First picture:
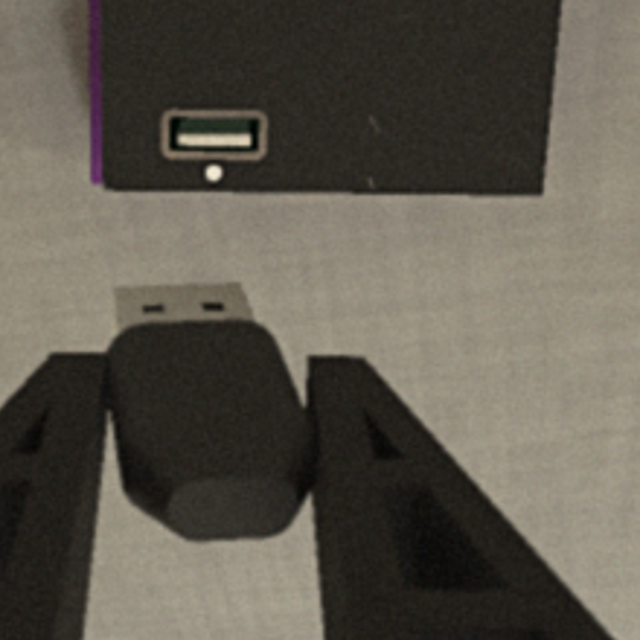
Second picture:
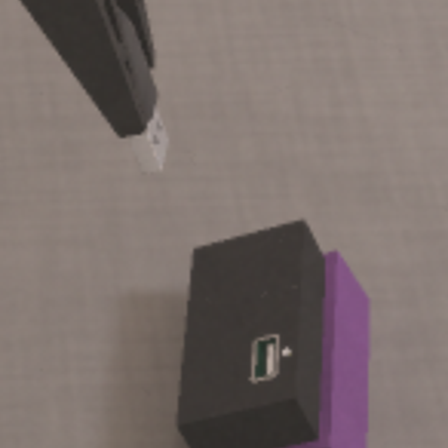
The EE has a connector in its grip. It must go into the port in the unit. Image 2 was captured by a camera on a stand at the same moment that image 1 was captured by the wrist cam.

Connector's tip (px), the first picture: (176,306)
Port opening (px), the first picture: (214,134)
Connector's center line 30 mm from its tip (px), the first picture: (220,466)
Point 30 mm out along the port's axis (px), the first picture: (214,188)
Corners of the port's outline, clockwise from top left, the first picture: (169,116), (260,117), (259,152), (168,151)
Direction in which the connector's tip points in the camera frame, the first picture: [-0.12, -0.44, 0.89]
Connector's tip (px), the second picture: (155,157)
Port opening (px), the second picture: (265,358)
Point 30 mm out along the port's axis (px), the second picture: (216,269)
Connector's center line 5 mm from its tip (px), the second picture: (148,138)
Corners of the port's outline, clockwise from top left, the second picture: (257,341), (276,337), (273,374), (254,379)
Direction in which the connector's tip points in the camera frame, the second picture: [0.36, 0.76, 0.55]
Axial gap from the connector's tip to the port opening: 68 mm
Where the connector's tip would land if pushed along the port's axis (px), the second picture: (271,366)
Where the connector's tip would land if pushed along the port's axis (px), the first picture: (188,147)
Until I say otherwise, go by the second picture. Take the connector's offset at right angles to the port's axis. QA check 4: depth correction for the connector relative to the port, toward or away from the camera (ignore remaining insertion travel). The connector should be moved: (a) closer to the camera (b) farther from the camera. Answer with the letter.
b
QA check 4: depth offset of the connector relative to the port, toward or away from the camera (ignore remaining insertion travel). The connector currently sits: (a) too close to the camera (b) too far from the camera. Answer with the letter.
a
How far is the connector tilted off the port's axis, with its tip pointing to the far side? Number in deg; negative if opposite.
-5.4
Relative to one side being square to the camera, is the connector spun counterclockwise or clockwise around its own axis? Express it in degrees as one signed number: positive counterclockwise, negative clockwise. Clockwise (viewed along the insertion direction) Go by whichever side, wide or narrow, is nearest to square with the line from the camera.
-18.0
